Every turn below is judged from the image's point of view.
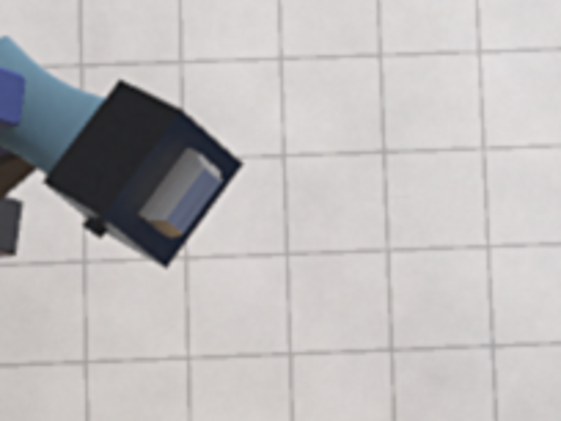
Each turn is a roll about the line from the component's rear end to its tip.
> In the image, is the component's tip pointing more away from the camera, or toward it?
toward

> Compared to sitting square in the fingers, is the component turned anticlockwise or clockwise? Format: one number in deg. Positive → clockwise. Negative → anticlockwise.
+18

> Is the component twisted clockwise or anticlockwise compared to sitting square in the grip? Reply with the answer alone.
clockwise
